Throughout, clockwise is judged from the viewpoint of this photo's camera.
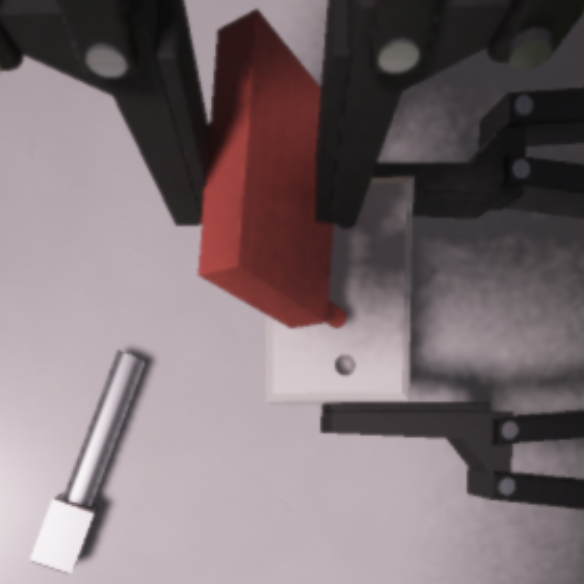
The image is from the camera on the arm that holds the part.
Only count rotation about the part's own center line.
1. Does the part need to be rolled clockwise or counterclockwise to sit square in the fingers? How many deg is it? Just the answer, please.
5 degrees counterclockwise
